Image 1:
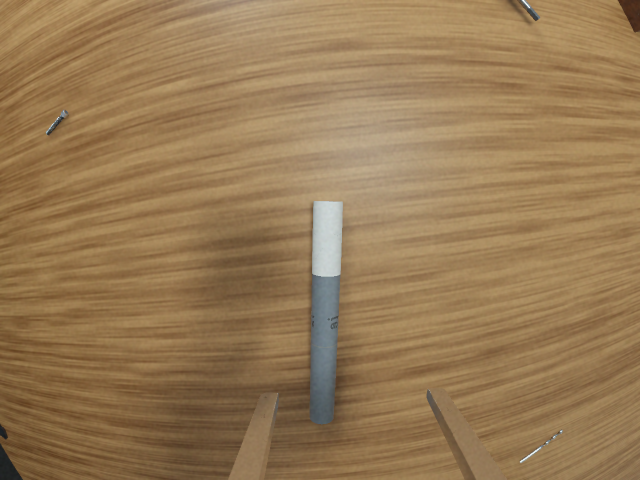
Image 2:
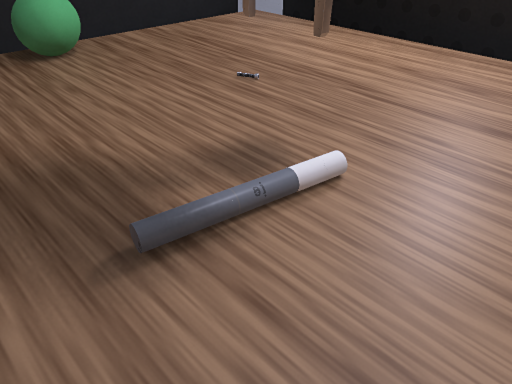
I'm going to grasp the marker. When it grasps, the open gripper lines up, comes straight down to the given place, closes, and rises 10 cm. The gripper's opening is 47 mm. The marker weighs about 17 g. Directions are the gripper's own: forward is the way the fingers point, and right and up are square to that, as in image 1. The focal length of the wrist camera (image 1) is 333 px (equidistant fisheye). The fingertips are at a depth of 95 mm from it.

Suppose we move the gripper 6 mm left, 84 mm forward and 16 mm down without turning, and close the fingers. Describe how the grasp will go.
The fingers miss it, and close on air.

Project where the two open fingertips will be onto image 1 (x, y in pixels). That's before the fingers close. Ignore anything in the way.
(288, 334) and (371, 334)

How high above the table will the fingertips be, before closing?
18 mm

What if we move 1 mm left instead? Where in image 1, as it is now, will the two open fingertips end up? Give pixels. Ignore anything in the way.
(274, 397) and (423, 393)

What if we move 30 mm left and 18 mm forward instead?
(206, 364) and (332, 369)

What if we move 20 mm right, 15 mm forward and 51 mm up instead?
(341, 227) and (480, 228)

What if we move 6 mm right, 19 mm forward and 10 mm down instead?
(300, 390) and (423, 385)

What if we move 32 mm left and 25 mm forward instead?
(206, 355) and (325, 360)

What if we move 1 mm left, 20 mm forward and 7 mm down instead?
(283, 382) and (408, 380)

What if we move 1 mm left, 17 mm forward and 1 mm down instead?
(280, 374) and (410, 371)
